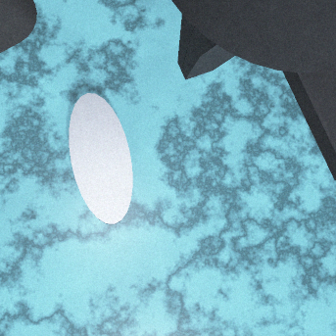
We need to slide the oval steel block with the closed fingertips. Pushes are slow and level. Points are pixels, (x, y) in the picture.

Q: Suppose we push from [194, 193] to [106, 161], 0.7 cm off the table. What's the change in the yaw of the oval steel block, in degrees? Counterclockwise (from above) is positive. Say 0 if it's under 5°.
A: 0
